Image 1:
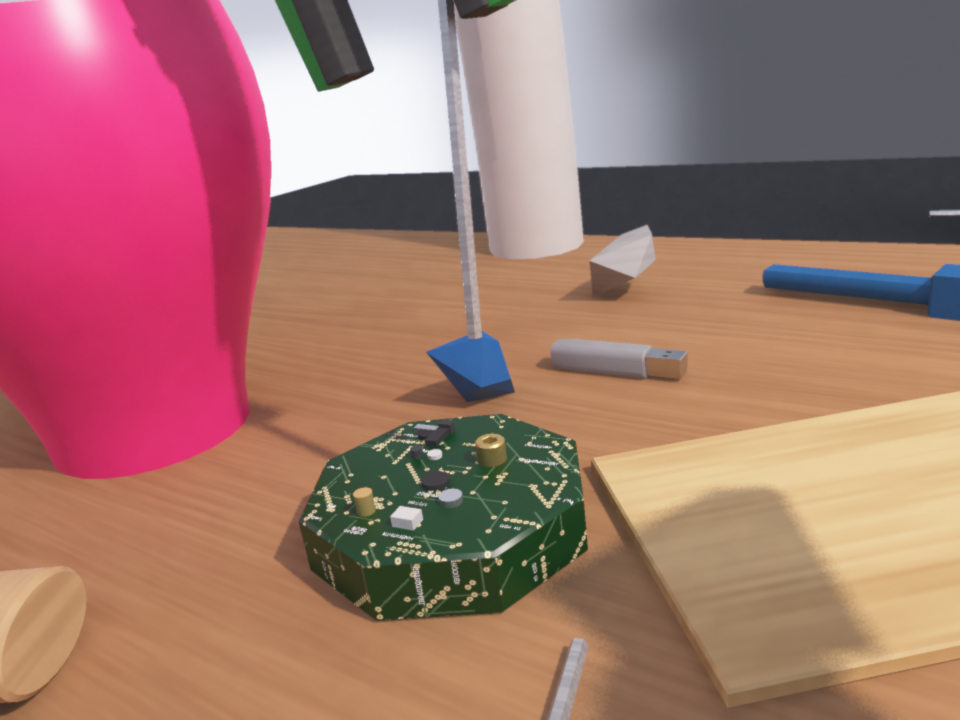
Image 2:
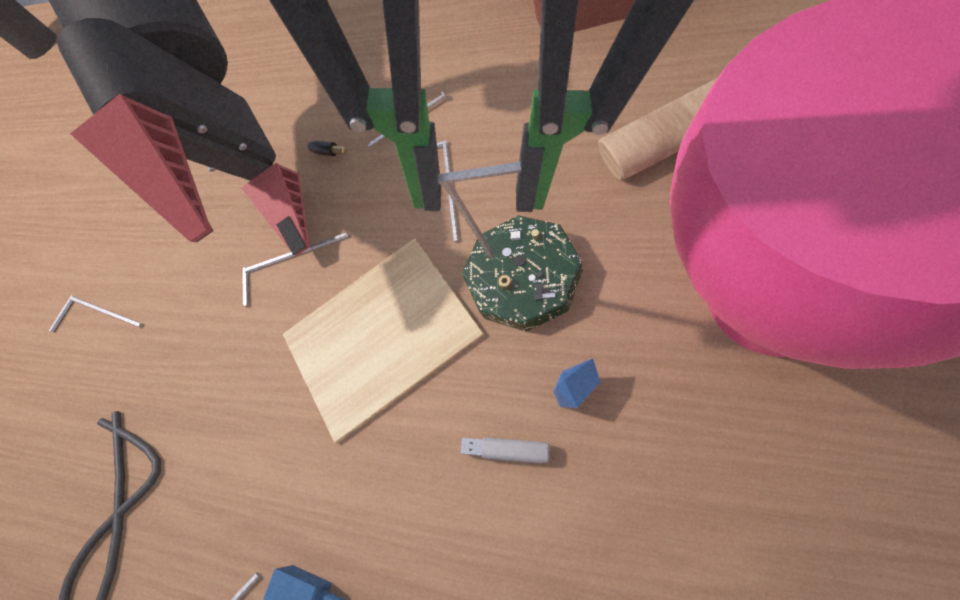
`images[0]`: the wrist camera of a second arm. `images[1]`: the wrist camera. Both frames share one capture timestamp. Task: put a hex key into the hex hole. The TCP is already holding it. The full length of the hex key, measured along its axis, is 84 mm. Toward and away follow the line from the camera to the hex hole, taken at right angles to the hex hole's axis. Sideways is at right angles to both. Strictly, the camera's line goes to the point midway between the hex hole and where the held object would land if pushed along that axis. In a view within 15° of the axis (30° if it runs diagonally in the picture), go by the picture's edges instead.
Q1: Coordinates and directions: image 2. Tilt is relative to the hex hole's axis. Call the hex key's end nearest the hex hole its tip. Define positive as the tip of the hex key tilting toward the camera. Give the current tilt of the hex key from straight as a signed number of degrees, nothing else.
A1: -5.8
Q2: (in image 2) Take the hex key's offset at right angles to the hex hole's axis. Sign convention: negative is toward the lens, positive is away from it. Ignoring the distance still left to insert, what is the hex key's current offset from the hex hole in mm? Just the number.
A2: 2.1
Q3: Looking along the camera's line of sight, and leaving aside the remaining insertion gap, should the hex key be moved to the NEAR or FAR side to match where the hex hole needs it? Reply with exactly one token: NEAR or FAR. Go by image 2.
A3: NEAR
